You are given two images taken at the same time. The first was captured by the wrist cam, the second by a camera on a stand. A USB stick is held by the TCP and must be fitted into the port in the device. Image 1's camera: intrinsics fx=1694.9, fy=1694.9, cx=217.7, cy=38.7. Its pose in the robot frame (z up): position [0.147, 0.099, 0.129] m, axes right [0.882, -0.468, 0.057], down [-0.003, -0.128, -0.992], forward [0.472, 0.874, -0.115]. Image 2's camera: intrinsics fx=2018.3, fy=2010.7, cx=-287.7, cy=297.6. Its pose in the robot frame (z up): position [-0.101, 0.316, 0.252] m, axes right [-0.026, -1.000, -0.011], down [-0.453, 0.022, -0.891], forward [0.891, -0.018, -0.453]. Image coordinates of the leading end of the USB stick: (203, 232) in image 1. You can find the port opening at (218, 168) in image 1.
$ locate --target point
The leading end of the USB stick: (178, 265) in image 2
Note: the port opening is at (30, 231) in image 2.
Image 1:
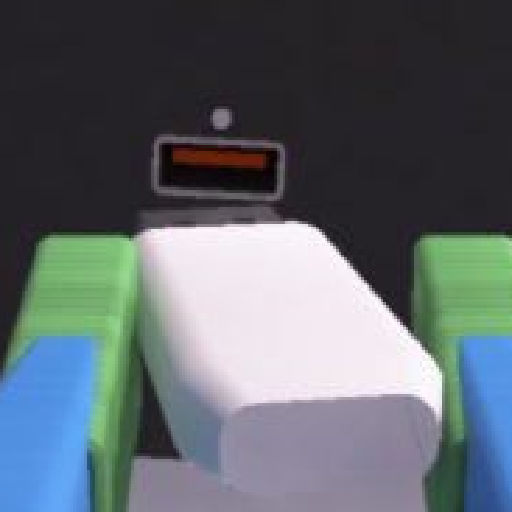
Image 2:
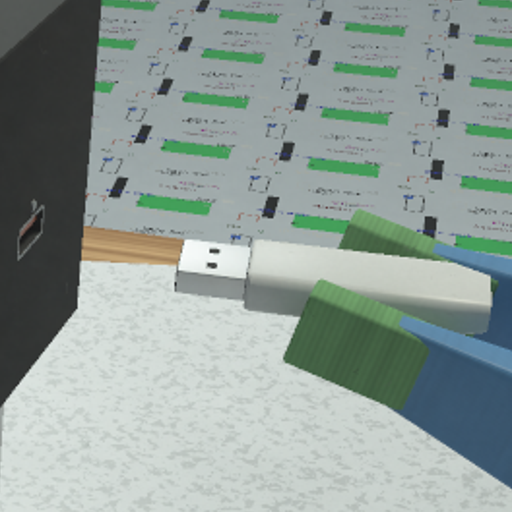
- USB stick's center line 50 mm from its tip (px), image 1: (324, 434)
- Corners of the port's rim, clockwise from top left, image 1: (160, 141), (279, 148), (276, 195), (157, 188)
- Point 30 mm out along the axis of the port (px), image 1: (213, 234)
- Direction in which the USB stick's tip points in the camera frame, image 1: [-0.15, -0.13, 0.98]
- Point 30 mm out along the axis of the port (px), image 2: (193, 263)
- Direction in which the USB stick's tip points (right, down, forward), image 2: [-0.95, -0.13, 0.28]
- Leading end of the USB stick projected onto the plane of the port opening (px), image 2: (29, 235)
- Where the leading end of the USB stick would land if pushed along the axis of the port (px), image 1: (210, 172)
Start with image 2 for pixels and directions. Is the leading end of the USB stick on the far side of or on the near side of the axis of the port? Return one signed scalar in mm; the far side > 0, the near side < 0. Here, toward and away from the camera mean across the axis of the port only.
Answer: -0.5
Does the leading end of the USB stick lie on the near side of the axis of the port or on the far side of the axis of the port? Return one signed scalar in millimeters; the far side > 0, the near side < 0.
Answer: -0.5
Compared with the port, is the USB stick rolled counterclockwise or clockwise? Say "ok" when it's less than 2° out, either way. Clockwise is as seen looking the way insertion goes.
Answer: Counterclockwise
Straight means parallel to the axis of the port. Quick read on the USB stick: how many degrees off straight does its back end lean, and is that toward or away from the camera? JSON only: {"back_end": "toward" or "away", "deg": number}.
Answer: {"back_end": "away", "deg": 9}
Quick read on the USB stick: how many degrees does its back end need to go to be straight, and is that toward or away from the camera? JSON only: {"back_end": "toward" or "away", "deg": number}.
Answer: {"back_end": "toward", "deg": 9}
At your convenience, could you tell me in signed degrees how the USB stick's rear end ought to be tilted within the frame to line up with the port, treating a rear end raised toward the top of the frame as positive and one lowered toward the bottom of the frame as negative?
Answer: -4°
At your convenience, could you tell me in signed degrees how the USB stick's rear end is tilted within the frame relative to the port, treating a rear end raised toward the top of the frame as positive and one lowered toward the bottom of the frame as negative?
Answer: +4°
